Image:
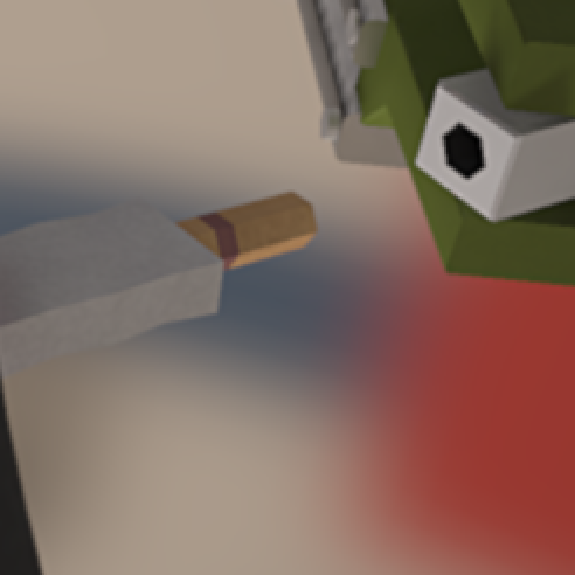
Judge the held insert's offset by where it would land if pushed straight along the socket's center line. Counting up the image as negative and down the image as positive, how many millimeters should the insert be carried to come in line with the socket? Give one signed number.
-1.9 mm

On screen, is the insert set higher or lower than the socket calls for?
lower

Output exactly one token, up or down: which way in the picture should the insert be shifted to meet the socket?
up

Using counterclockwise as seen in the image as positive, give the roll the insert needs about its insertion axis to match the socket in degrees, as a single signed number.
-6

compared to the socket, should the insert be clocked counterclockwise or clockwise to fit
clockwise

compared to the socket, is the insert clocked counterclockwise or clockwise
counterclockwise

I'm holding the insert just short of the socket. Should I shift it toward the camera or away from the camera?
I should shift it away from the camera.

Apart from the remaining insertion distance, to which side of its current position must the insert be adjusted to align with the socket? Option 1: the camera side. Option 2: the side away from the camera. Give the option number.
2
